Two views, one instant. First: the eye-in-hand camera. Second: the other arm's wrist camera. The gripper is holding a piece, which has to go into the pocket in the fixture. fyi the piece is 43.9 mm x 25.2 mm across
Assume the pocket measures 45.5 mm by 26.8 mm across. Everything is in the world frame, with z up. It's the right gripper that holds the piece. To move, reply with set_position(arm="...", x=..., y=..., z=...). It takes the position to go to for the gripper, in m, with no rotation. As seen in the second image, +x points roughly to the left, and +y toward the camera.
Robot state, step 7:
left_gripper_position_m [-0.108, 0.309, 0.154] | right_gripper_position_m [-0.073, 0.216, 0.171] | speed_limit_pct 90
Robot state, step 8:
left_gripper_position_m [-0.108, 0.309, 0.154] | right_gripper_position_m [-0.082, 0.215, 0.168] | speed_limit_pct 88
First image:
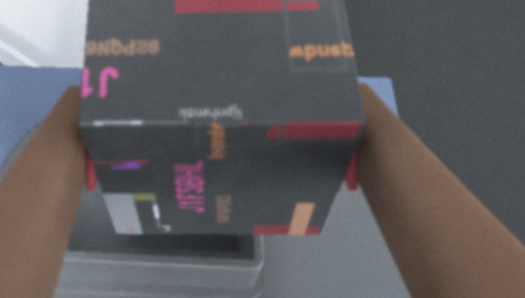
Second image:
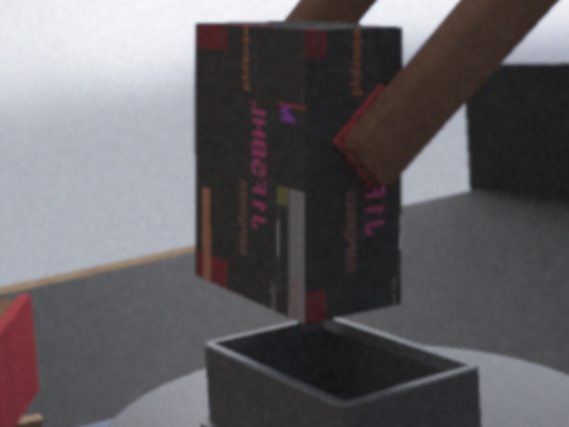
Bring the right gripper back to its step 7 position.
set_position(arm="right", x=-0.073, y=0.216, z=0.171)
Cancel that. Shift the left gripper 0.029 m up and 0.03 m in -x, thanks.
set_position(arm="left", x=-0.138, y=0.309, z=0.183)
